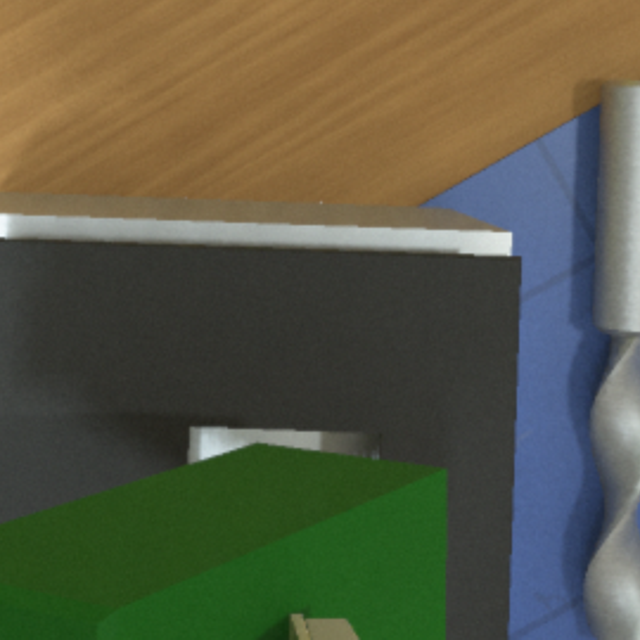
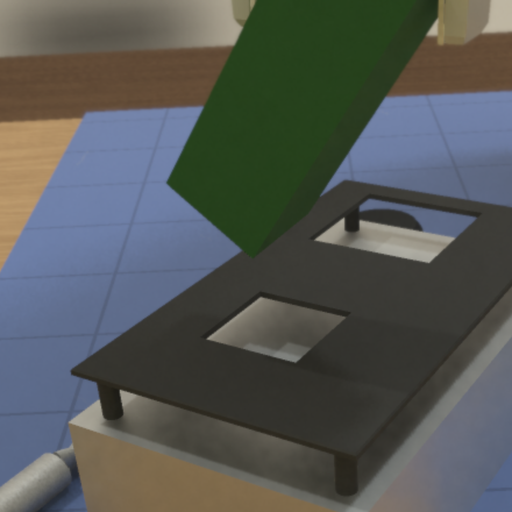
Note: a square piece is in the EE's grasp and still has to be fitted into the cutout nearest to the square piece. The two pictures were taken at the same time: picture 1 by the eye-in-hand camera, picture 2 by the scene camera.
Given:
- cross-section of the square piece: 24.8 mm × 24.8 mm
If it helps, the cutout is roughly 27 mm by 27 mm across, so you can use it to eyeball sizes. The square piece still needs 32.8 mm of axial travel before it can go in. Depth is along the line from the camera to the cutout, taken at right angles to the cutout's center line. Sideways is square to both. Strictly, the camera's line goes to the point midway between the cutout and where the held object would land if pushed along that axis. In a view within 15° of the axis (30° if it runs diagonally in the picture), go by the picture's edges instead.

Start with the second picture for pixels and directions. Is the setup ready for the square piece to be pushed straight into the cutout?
No. Swing the square piece's rear end 28 degrees to the left and 22 degrees further from the camera, pivoting on its tip. Twist it 2 degrees clockwise, as seen from its rear end. Shift the square piece 6.8 mm to the right and 2.2 mm further from the camera. Then guide it straight in.
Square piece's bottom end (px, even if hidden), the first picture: x=352, y=557
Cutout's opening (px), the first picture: x=282, y=526
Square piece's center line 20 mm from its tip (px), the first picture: x=271, y=596
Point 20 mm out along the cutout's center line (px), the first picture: x=300, y=570
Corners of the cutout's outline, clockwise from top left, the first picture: x=189, y=427, x=382, y=433, x=375, y=626, x=182, y=619
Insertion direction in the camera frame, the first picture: [0.00, 0.00, 1.00]
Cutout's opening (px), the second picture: x=276, y=324
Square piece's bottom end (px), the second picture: x=237, y=202
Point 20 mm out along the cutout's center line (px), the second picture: x=271, y=249
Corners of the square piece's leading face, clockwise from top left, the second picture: x=171, y=188, x=227, y=152, x=299, y=215, x=249, y=256
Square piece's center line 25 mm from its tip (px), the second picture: x=286, y=119
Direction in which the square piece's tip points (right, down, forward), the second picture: [-0.45, 0.53, 0.72]
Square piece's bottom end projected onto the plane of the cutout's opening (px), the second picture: x=249, y=331
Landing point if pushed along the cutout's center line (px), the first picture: x=315, y=487
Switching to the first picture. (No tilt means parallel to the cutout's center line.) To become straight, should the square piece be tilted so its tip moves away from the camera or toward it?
It should be tilted so its tip moves toward the camera.
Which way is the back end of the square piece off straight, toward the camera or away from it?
Toward the camera, by 18°.
